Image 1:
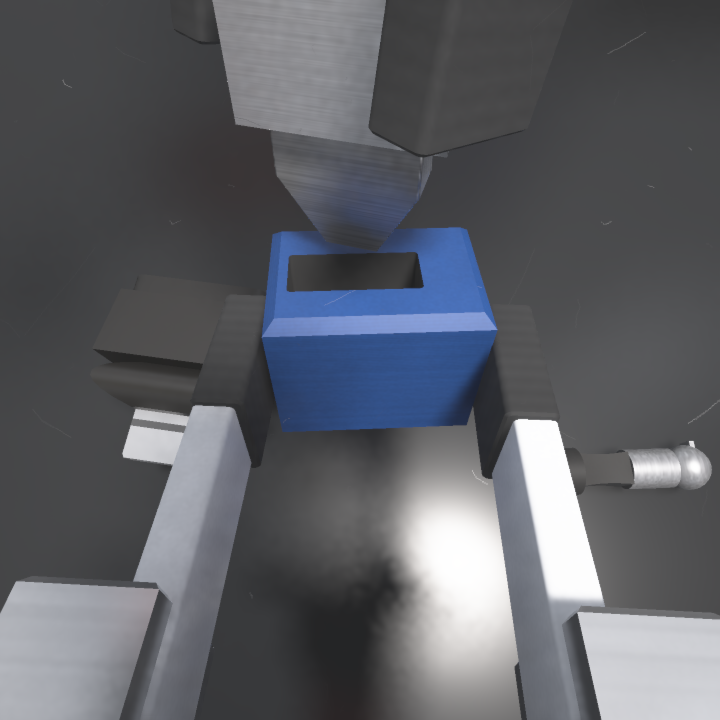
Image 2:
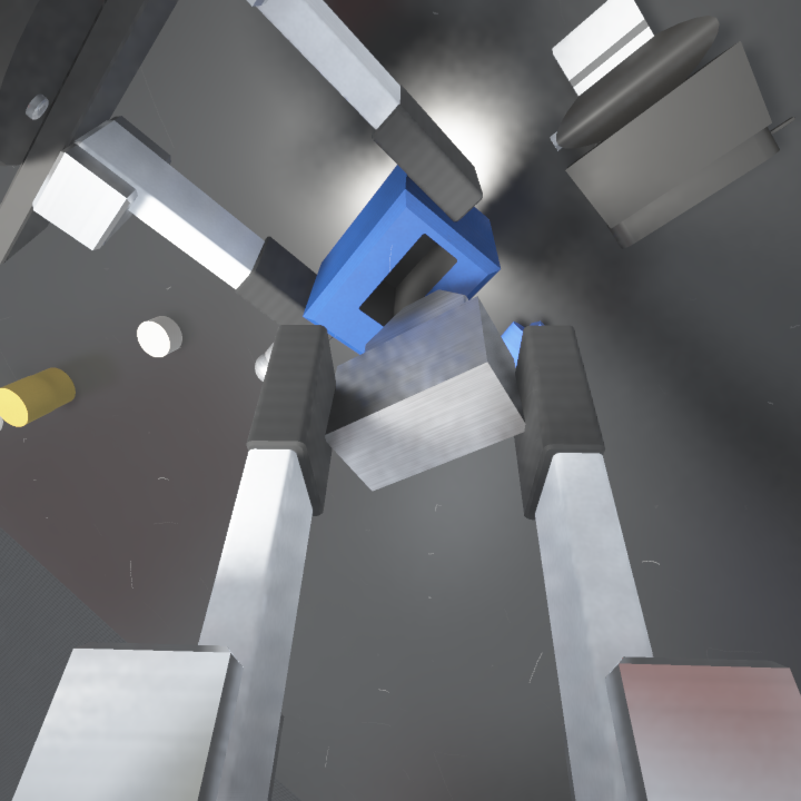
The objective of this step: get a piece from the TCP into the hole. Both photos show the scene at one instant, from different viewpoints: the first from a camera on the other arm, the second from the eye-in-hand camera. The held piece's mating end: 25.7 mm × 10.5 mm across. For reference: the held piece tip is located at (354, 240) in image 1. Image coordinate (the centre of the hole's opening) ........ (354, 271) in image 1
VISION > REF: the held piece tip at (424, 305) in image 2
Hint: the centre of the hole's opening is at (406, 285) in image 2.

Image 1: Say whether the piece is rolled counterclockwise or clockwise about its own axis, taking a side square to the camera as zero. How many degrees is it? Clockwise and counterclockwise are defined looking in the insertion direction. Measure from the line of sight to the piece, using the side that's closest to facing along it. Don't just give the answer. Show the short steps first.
Across its tip, its midline runs from (329, 235) to (379, 245)
Square to the camera, that would run from (327, 240) to (380, 240)
So it's rolled about 18° clockwise
=> 18° clockwise
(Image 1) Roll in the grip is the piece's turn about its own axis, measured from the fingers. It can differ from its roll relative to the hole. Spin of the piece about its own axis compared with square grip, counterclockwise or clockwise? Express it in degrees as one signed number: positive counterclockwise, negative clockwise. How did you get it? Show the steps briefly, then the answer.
Across its tip, its midline runs from (329, 235) to (379, 245)
Square in the fingers, that would run from (336, 228) to (372, 252)
So it's rolled about 30° counterclockwise
=> 30
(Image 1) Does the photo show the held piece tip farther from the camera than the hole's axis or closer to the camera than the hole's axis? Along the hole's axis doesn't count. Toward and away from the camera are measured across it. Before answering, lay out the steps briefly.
Image 1: tip at (354, 240), hole at (354, 271)
Image 2: tip at (424, 305), hole at (406, 285)
Let g be the gap along the axis, d the offset away from image 1's camera, and s the offset to the right in image 1
s ≈ 0.0 mm
In image 1 it looks 6.1 mm out along the axis: 0.76 g + 0.65 d = 6.1
In image 2 it looks 4.8 mm across the axis (right is positive): 0.79 d - 0.62 s = 4.8
Solving: g = 2.8 mm, d = 6.1 mm
=> Farther
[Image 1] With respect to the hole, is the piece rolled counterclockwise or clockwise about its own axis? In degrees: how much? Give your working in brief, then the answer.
Across its tip, its midline runs from (329, 235) to (379, 245)
Matched to the hole, that would run from (327, 240) to (380, 239)
So it's rolled about 20° clockwise
=> 20° clockwise
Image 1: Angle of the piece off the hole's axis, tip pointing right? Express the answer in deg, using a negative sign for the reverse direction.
0
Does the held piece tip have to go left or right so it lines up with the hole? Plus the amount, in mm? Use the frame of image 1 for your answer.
0.0 mm
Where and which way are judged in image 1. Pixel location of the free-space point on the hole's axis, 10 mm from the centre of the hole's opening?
(354, 228)
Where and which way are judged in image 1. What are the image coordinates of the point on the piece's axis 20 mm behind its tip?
(353, 142)
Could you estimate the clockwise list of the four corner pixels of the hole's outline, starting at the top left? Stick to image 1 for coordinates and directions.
(288, 255), (417, 251), (424, 288), (286, 291)
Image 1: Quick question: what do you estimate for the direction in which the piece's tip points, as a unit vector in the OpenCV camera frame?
[-0.01, 0.63, 0.77]
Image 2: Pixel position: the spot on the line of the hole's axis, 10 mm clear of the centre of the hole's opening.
(405, 305)
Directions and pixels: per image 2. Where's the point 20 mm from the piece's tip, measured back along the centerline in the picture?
(424, 351)
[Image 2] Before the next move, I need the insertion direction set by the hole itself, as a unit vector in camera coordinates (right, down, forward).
[0.04, -0.63, 0.78]
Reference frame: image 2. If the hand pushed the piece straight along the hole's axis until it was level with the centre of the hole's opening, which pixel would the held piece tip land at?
(424, 300)
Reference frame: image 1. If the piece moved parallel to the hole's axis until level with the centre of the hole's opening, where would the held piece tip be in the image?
(354, 251)
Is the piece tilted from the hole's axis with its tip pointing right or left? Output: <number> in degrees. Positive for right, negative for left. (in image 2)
0
